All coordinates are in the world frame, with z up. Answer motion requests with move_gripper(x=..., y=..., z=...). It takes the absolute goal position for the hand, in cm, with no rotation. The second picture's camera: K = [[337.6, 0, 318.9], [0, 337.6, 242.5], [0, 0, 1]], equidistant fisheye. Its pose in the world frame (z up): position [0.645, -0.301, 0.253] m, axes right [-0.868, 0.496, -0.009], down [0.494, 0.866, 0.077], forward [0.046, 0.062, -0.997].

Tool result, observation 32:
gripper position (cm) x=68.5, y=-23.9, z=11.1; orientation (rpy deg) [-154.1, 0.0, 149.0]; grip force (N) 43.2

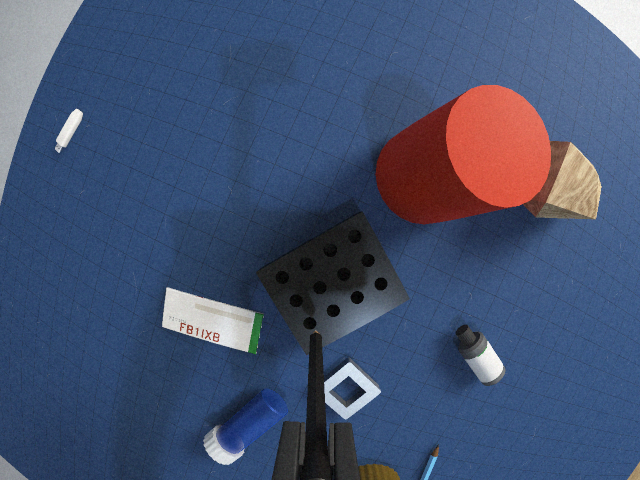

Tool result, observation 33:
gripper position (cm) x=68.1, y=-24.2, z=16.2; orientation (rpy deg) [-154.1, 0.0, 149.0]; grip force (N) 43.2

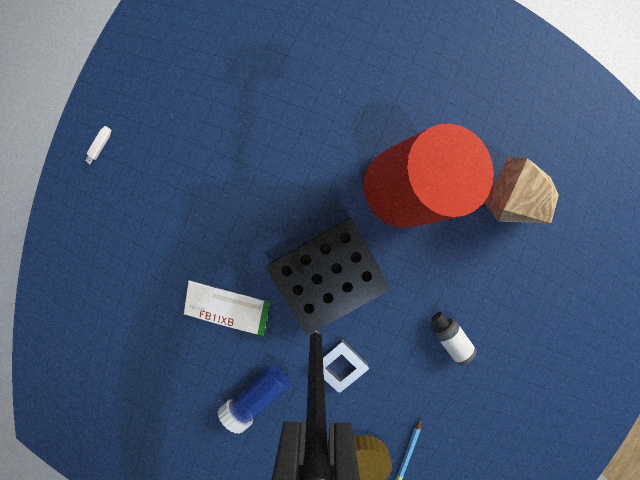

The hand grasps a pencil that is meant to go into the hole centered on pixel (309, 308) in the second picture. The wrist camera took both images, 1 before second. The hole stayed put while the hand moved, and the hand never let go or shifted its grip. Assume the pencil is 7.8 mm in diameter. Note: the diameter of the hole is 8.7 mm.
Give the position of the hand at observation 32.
x=68.5, y=-23.9, z=11.1
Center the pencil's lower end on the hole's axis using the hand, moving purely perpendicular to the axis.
move_gripper(x=68.9, y=-24.2, z=16.2)
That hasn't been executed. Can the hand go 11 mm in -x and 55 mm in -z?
move_gripper(x=67.0, y=-24.2, z=10.7)
